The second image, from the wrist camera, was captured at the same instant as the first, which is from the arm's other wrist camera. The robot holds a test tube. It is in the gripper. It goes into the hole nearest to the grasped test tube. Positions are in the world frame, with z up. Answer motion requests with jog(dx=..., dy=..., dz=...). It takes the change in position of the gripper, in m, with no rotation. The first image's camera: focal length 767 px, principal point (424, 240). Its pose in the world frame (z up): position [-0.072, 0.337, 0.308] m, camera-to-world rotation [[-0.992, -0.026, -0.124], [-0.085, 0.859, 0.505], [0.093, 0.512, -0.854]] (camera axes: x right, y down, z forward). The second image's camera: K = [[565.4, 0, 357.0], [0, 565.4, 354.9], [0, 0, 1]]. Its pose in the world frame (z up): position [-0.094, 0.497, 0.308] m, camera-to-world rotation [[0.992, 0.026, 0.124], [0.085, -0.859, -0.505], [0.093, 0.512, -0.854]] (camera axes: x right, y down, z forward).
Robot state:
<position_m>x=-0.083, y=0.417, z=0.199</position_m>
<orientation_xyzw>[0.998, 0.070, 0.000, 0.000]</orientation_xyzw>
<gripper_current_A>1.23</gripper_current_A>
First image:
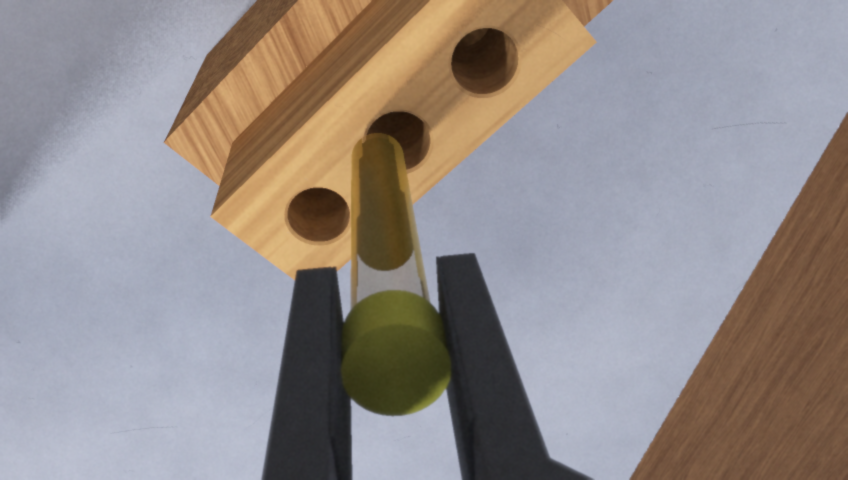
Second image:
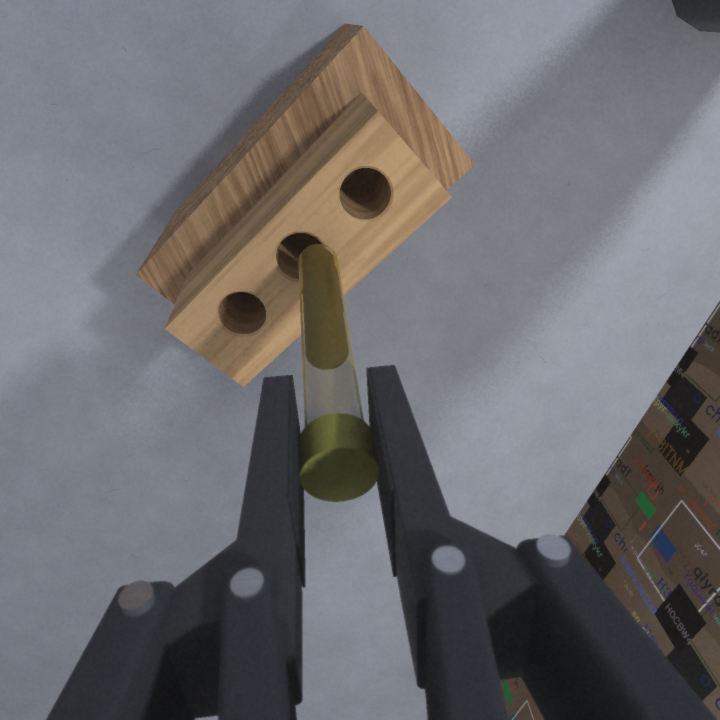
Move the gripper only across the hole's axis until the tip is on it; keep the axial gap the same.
jog(dx=-0.006, dy=-0.001, dz=0.000)

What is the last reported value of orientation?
[0.998, 0.070, 0.000, 0.000]
